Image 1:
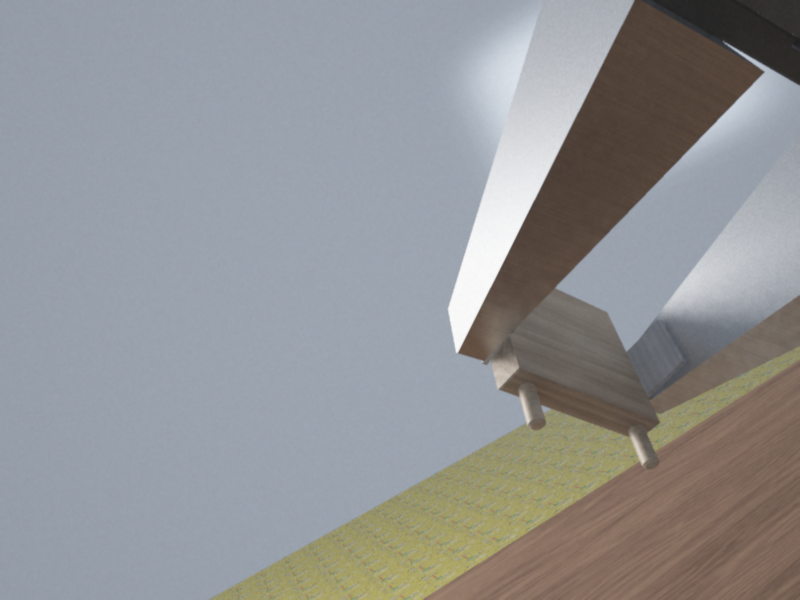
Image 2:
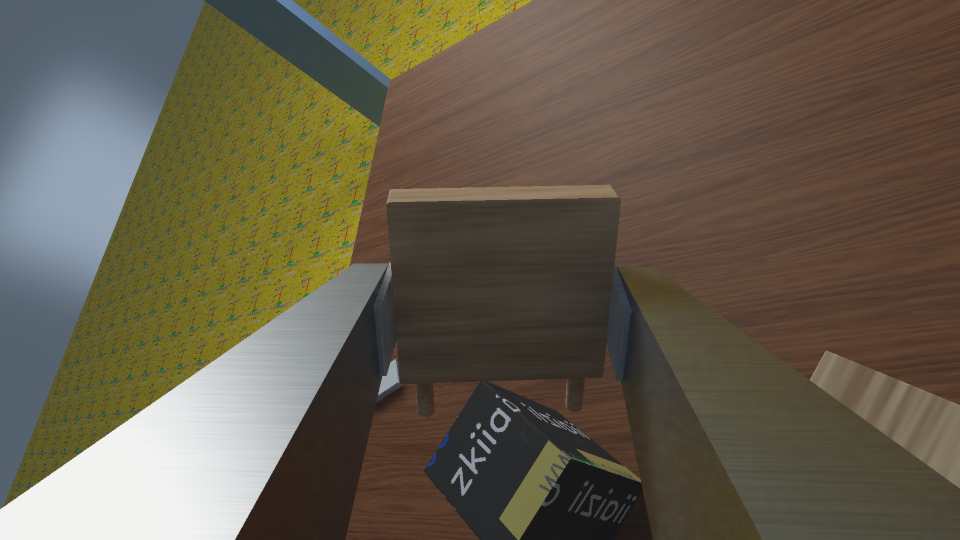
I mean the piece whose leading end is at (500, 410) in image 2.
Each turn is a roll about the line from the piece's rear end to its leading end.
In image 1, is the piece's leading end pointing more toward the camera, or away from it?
Toward
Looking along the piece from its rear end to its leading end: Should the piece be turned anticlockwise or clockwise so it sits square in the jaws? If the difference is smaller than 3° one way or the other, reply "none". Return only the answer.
Clockwise
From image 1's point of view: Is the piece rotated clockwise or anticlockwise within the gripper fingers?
Clockwise
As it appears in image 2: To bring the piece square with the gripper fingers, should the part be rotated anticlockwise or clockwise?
Clockwise
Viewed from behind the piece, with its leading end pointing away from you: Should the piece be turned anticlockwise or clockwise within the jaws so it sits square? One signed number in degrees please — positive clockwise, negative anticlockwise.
5
